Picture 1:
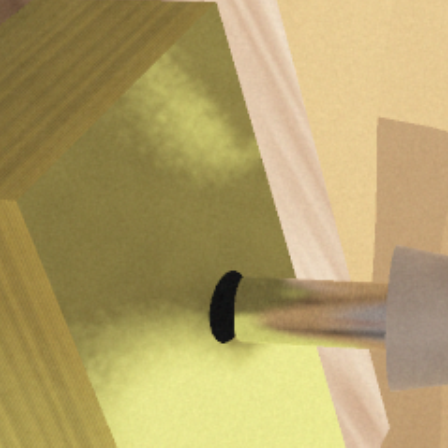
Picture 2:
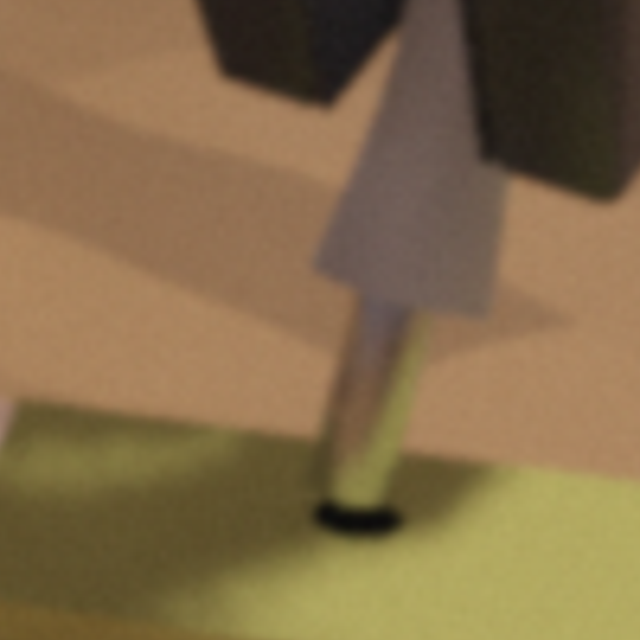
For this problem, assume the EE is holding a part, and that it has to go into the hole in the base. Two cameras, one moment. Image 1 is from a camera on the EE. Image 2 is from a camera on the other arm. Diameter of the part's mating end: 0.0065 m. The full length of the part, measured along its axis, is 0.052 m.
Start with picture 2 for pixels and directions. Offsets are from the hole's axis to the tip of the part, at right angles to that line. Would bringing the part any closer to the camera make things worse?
Yes
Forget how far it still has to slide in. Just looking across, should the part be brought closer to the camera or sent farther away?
farther away
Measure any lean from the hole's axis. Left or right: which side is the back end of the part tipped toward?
Right
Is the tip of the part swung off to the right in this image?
No.
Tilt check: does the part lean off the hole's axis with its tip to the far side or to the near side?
Near side
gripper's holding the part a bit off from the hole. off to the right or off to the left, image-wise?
to the left
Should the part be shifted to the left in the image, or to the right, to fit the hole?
It should be shifted to the right.
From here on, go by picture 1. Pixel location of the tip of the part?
[241, 308]
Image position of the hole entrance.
[228, 306]
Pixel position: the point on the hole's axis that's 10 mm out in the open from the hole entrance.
[313, 320]
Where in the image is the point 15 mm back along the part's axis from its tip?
[387, 316]
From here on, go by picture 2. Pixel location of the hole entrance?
[357, 518]
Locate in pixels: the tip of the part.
[343, 493]
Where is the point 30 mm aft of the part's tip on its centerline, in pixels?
[456, 94]
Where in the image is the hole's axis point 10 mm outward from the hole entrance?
[373, 399]
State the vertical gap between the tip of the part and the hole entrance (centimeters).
0.26 cm
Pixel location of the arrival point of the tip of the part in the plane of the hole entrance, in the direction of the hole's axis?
[339, 523]
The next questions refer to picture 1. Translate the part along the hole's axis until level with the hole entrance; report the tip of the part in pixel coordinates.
[220, 305]
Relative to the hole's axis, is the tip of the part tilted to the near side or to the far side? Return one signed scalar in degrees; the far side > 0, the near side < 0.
-16
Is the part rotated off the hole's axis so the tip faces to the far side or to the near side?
Near side
